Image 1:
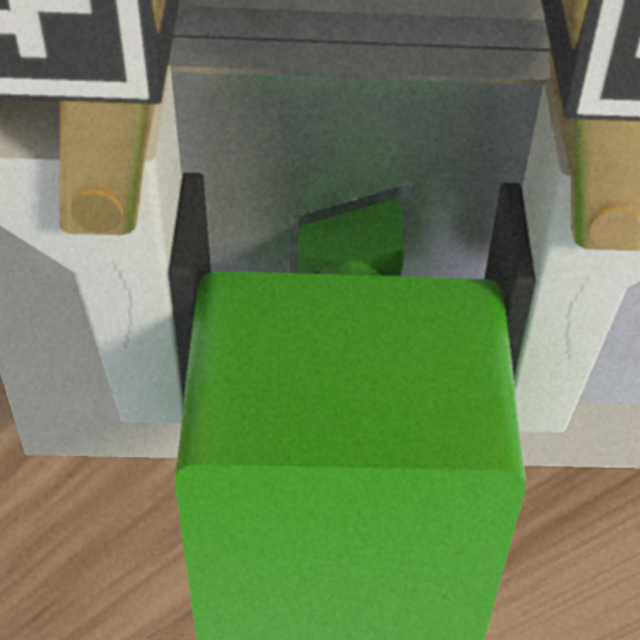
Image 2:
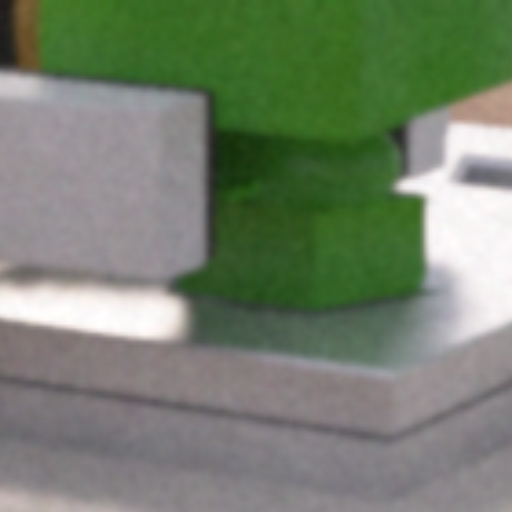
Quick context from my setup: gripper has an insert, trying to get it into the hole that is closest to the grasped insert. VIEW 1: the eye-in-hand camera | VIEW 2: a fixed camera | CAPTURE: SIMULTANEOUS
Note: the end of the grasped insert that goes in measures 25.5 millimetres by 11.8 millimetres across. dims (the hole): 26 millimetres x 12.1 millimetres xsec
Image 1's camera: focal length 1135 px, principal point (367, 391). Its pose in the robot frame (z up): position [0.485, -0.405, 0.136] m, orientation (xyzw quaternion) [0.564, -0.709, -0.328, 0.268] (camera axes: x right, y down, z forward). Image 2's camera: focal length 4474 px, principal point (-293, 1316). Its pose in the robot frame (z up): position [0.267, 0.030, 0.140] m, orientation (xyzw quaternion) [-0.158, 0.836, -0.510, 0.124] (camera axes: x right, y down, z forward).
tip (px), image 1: (346, 271)
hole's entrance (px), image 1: (346, 270)
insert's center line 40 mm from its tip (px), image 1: (345, 545)
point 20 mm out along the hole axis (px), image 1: (346, 393)
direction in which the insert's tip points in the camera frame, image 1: [-0.01, -0.77, 0.64]
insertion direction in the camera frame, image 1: [-0.01, -0.77, 0.64]
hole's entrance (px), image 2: (278, 290)
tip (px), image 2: (278, 288)
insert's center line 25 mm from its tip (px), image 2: (281, 21)
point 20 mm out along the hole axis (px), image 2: (280, 77)
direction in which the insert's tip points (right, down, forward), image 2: [0.05, 0.89, 0.45]
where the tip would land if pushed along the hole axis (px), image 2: (278, 290)
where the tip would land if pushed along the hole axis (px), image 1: (346, 270)

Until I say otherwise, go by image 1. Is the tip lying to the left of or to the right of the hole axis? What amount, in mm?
0.0 mm
